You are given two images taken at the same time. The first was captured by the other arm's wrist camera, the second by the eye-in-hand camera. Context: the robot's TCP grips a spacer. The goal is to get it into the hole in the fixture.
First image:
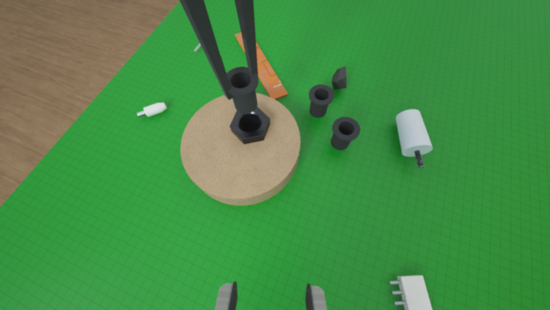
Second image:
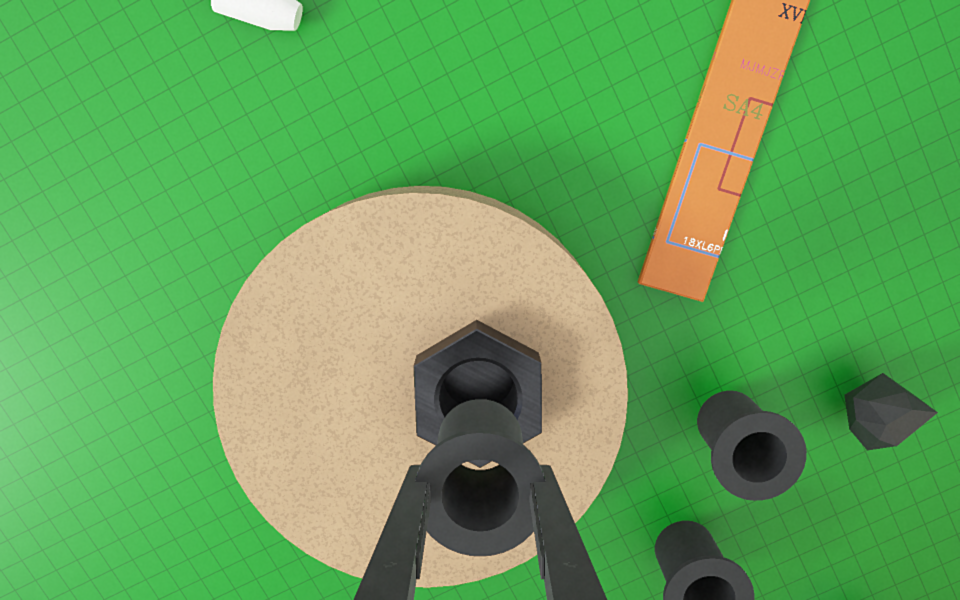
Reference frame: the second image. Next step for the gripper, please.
It's lined up and straight, so guide it straight in.
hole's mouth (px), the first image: [249, 121]
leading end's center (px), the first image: [246, 104]
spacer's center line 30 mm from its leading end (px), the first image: [241, 81]
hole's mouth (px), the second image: [478, 400]
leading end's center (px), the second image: [480, 439]
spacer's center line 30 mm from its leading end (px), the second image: [480, 491]
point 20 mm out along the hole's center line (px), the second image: [478, 425]
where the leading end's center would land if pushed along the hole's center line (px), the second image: [480, 399]
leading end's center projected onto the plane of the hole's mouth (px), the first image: [250, 121]
